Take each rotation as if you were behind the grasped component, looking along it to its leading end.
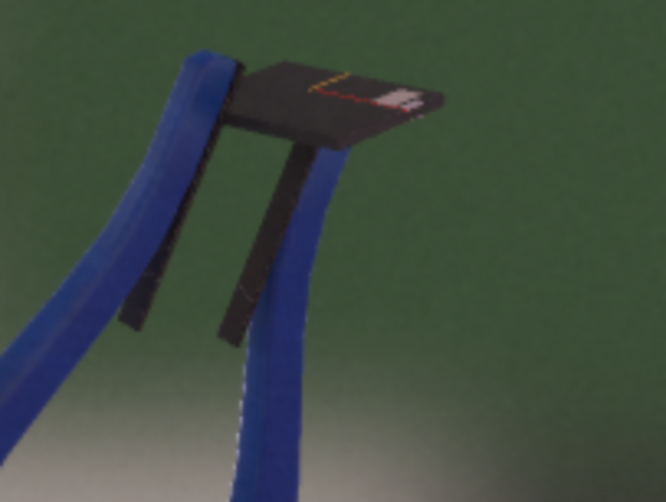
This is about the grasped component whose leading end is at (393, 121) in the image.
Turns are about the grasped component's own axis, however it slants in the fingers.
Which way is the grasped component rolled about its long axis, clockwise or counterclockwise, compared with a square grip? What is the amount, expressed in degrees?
26° clockwise
